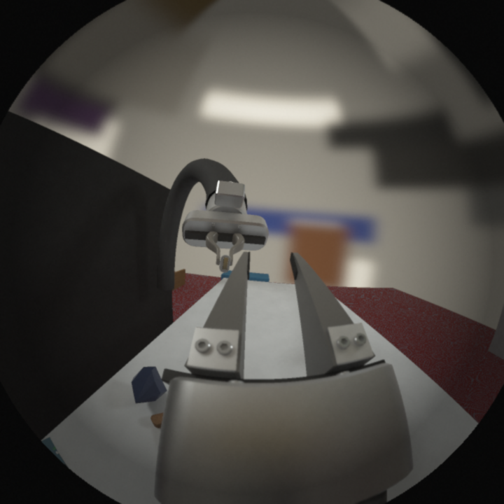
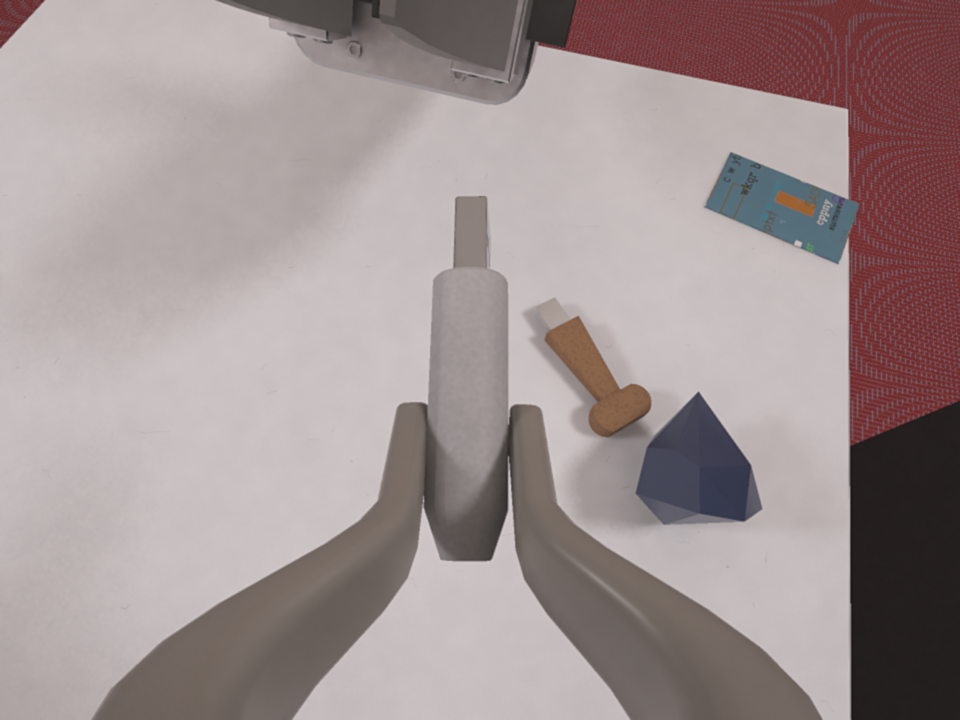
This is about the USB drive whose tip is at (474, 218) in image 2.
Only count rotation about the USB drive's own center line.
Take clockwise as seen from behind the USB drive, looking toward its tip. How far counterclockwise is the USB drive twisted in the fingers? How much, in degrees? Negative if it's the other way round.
+5
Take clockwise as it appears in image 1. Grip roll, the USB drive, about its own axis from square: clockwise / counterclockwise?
clockwise
